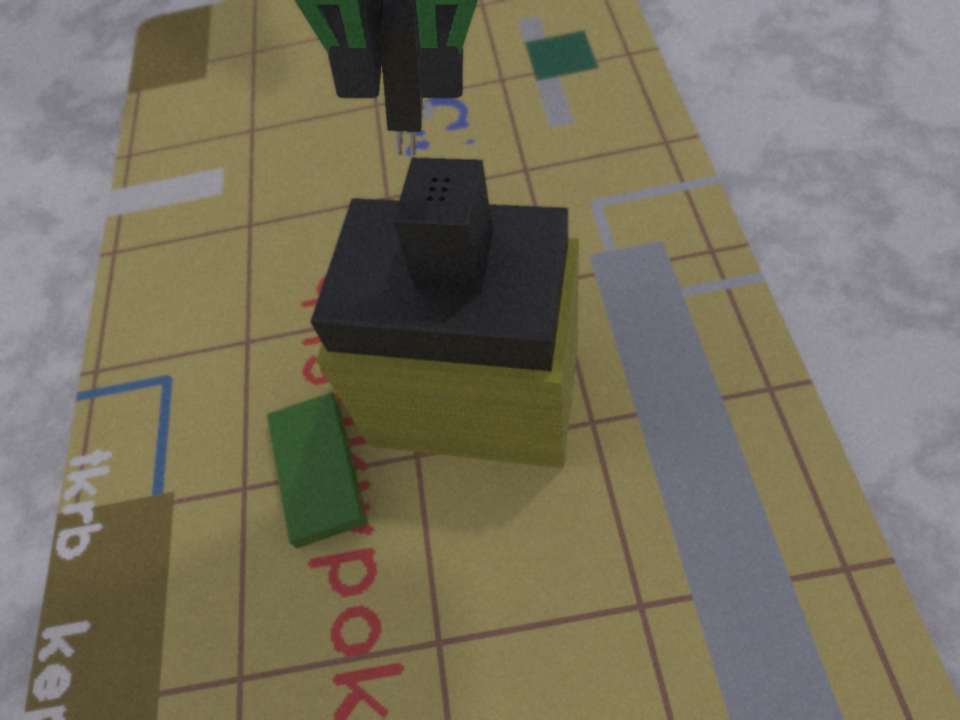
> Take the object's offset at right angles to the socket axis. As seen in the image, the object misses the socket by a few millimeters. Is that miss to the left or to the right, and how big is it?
To the left, 4 mm
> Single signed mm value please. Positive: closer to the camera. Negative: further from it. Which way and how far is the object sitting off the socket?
-1
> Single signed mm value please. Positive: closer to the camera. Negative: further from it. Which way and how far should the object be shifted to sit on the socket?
1
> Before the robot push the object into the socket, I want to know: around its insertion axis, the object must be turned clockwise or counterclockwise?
Clockwise
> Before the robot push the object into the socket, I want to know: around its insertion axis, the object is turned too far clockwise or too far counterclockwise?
Too far counterclockwise
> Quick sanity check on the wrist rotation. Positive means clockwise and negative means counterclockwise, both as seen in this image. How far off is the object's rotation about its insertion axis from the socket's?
-9°
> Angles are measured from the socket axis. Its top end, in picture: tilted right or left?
right
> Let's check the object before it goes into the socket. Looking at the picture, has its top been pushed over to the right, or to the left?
Right
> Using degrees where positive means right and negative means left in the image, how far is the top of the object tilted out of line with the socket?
9°
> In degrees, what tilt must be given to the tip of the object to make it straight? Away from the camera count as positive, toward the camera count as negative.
-4°
